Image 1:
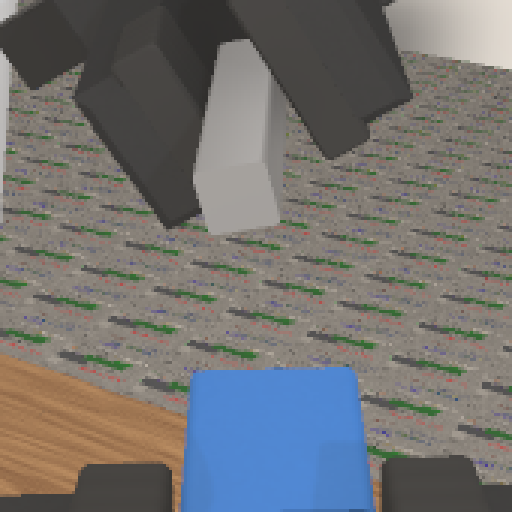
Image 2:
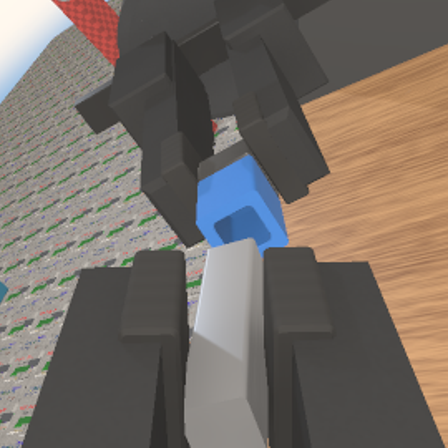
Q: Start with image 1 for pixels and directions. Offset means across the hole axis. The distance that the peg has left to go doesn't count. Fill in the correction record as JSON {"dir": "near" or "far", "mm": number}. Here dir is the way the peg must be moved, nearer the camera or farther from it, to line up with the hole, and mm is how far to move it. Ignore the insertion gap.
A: {"dir": "far", "mm": 9.9}
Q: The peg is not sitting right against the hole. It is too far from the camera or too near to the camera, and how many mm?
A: Too near to the camera, by 9.9 mm.
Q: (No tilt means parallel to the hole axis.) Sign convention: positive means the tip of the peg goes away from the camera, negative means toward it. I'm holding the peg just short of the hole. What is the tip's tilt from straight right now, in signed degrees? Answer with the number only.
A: 4.1
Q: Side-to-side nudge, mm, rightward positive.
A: 3.7 mm
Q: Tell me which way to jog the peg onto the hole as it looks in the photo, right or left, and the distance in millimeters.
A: Right, 3.7 millimeters
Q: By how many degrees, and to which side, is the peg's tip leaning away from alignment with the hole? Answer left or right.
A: 3.4 degrees, left
